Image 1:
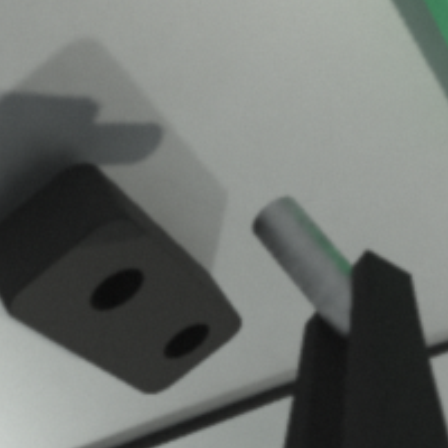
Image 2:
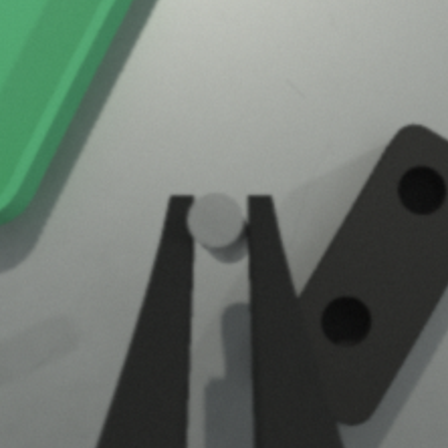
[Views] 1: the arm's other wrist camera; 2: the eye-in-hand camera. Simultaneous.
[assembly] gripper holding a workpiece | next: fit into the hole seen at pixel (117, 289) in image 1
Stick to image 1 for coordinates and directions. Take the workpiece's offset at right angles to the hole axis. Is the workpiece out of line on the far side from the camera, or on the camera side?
On the camera side, 1 mm.
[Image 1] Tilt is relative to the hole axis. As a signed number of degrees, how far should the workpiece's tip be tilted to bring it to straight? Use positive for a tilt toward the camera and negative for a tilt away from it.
+2°
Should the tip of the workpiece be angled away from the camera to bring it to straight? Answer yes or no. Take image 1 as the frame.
no
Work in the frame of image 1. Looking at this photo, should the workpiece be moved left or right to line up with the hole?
It should be moved left.
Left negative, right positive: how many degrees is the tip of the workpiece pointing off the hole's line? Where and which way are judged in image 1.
-2°
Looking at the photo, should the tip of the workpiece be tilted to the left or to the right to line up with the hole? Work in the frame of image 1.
To the right.
